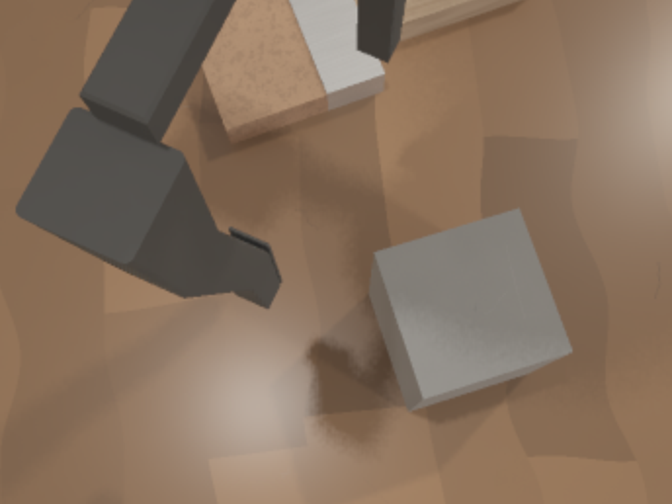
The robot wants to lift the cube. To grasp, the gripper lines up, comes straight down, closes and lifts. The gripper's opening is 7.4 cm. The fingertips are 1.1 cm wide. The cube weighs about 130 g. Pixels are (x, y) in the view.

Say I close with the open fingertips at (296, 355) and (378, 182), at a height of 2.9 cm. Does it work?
No
